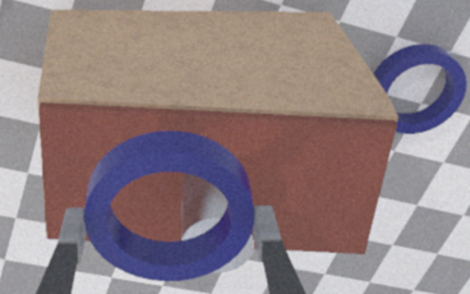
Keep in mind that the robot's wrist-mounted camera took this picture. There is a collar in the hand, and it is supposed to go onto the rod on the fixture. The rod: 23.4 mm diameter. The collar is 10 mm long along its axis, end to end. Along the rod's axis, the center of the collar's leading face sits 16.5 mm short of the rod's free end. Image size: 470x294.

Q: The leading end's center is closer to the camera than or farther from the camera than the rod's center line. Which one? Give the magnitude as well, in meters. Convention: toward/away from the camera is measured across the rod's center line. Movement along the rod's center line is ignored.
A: closer, 0.033 m
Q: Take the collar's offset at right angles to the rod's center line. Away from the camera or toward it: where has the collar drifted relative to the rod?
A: Toward it
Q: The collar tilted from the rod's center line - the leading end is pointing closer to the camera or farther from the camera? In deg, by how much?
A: closer, 1.5 degrees
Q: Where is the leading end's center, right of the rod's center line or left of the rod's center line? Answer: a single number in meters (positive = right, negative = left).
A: -0.014
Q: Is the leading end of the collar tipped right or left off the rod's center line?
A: left
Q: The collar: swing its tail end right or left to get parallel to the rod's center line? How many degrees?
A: left, 1.7 degrees
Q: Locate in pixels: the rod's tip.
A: (217, 246)
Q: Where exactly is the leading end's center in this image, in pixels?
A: (169, 197)
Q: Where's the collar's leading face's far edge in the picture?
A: (171, 256)
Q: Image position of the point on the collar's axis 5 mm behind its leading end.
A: (169, 209)
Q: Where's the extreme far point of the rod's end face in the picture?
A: (217, 272)
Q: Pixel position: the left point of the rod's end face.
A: (181, 246)
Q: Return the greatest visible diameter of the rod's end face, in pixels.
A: 73 px
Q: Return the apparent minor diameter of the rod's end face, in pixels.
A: 55 px
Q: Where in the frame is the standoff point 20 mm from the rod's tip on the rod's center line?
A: (219, 292)
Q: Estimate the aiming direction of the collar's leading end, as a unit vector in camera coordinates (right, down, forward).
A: [-0.02, -0.53, 0.85]
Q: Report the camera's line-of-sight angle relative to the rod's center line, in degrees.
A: 42.3 degrees
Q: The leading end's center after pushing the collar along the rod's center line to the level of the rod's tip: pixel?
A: (170, 162)
